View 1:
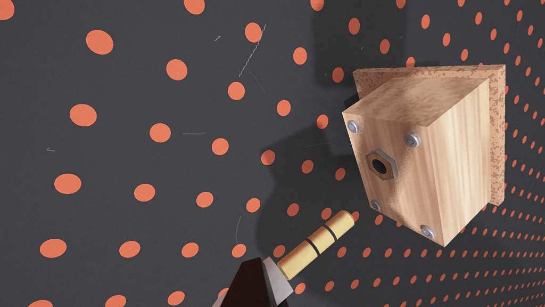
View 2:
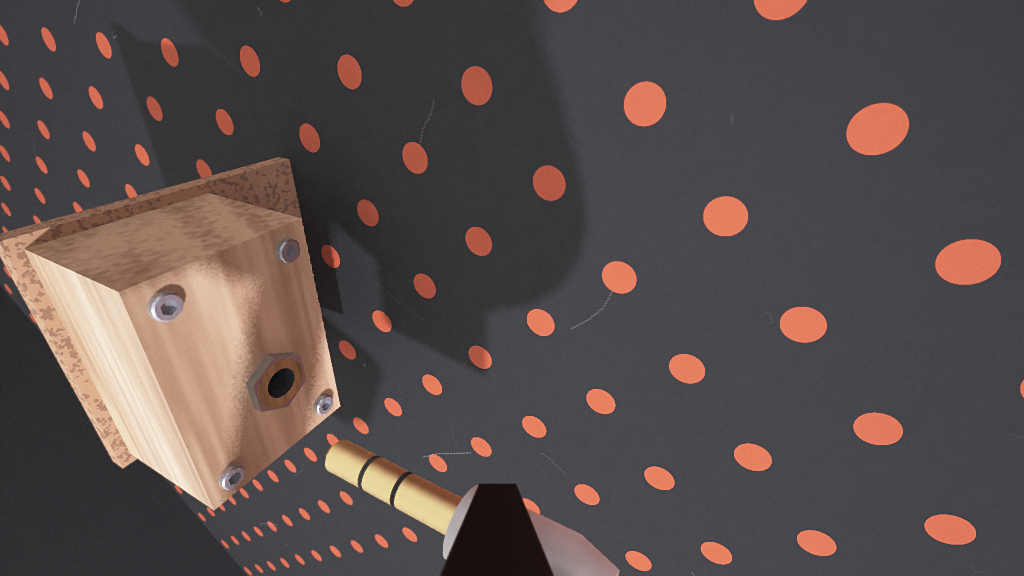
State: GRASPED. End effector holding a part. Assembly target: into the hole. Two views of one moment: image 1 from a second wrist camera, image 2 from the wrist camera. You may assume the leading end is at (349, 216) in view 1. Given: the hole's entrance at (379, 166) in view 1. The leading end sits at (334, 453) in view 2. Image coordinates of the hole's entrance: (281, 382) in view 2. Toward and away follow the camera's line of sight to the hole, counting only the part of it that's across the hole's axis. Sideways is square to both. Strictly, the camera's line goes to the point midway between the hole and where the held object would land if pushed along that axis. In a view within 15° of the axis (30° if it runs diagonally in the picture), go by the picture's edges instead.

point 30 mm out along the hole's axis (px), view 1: (323, 210)
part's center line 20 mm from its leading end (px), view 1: (305, 253)
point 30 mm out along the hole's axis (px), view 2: (382, 430)
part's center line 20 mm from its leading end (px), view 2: (417, 496)
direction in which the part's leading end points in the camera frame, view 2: [-0.88, -0.25, 0.41]
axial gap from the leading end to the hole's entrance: 26 mm
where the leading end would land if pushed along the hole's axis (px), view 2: (245, 406)
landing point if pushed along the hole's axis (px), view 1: (399, 174)
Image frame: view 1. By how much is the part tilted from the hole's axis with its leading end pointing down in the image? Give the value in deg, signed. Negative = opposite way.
0
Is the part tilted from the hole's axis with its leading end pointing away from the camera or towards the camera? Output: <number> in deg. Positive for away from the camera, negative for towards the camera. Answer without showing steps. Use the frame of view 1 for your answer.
0
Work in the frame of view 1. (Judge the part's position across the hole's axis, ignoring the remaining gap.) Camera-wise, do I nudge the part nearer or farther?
farther
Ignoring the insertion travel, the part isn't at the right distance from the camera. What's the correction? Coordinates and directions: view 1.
Move it farther from the camera.
